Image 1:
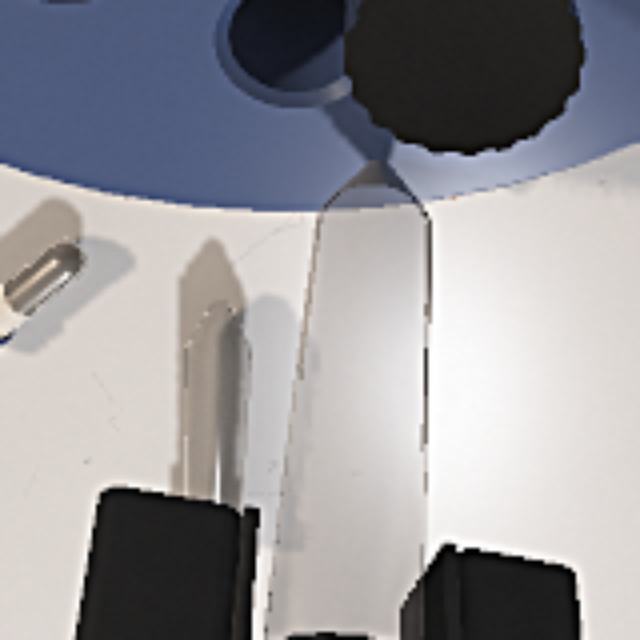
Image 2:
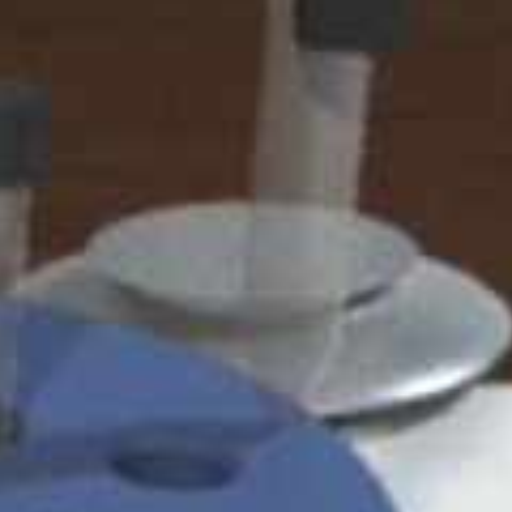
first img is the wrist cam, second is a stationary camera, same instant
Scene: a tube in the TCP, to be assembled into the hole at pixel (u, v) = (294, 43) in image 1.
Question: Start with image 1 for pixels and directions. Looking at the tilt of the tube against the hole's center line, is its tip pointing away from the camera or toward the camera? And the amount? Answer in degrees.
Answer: 0.4° away
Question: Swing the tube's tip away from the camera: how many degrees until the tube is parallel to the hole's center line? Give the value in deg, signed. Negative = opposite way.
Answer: -0.4
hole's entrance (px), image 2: (174, 461)
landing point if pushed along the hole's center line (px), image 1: (378, 163)
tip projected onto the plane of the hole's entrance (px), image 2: (280, 427)
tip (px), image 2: (281, 417)
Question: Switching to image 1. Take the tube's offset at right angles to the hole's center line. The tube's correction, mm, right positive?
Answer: -11 mm
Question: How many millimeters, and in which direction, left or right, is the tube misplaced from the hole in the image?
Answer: 11 mm, right
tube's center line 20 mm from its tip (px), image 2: (295, 274)
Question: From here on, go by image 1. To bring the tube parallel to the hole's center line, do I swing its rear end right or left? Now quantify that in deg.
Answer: 2.0° right
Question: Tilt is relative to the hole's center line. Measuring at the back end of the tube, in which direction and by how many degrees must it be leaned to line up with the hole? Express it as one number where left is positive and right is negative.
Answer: -2.0°
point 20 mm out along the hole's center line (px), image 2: (187, 310)
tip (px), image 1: (378, 169)
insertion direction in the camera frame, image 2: [-0.10, 0.97, 0.21]
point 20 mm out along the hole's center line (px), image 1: (281, 144)
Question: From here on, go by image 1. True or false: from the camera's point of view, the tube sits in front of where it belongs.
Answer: False
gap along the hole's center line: 1 mm
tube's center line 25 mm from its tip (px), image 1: (367, 309)
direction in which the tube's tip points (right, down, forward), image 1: [0.05, -0.84, 0.54]
